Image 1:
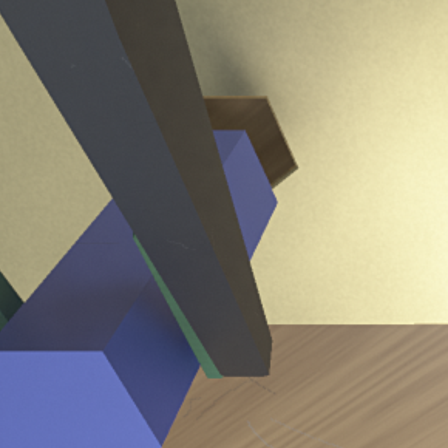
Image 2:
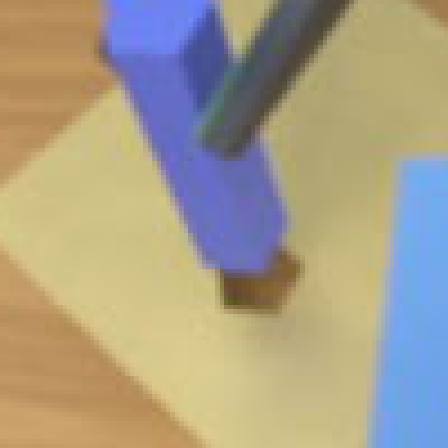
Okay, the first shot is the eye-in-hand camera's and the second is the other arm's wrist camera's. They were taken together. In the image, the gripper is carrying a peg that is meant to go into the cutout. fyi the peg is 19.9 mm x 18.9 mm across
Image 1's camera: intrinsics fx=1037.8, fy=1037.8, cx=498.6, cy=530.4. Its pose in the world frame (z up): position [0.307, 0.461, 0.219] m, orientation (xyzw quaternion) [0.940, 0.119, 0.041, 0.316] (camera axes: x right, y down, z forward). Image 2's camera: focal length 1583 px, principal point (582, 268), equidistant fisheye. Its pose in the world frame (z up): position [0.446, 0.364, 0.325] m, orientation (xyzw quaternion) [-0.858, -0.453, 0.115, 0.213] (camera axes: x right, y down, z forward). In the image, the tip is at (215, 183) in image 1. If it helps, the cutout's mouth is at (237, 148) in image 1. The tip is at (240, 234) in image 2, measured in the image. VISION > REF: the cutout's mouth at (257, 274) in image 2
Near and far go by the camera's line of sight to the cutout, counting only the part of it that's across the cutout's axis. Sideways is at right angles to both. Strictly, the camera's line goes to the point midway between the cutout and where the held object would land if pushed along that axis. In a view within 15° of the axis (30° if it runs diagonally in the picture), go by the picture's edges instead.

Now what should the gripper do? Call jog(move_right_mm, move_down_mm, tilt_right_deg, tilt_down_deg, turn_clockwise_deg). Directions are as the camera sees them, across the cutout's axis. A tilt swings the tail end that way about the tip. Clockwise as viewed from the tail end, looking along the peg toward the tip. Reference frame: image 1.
jog(0.1, -0.1, 0, 0, 0)
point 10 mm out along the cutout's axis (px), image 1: (225, 166)
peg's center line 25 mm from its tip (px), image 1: (178, 241)
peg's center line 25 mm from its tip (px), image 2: (215, 170)
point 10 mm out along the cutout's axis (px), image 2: (248, 252)
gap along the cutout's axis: 17.9 mm
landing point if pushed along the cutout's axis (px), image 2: (256, 275)
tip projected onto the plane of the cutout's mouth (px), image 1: (237, 149)
